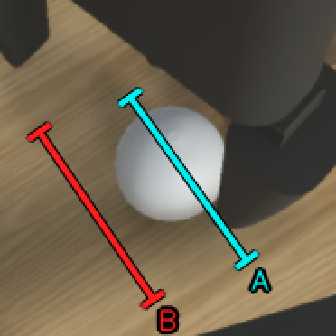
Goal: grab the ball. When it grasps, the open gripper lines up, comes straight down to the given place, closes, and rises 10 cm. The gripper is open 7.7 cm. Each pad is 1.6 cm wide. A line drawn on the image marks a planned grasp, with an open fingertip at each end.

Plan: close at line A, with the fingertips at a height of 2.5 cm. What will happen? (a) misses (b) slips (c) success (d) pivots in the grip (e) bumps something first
c
